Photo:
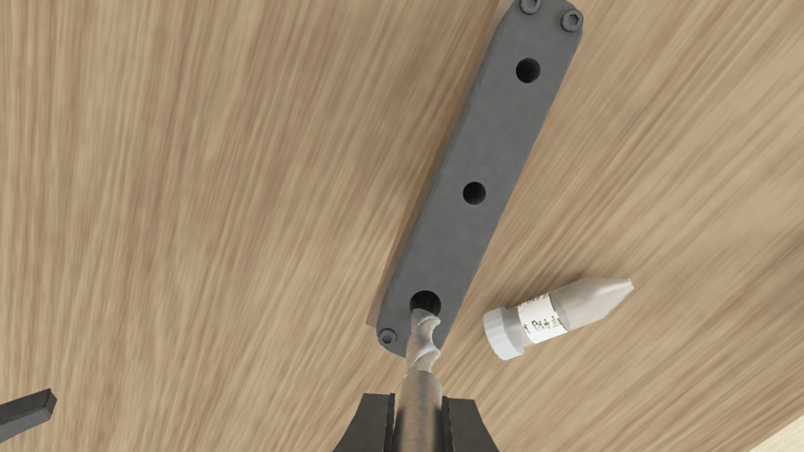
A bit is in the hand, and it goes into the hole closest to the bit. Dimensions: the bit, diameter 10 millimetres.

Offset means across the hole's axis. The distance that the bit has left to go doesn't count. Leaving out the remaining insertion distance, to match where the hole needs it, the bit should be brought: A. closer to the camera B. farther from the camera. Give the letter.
A
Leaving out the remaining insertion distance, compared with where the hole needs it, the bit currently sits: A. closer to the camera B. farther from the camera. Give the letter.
B
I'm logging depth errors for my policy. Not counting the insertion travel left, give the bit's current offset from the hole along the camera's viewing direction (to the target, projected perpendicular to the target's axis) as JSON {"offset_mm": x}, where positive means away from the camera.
{"offset_mm": 3.1}
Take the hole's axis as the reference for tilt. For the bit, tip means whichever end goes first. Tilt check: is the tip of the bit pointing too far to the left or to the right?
right
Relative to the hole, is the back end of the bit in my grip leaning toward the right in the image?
No
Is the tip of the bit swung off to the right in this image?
Yes.
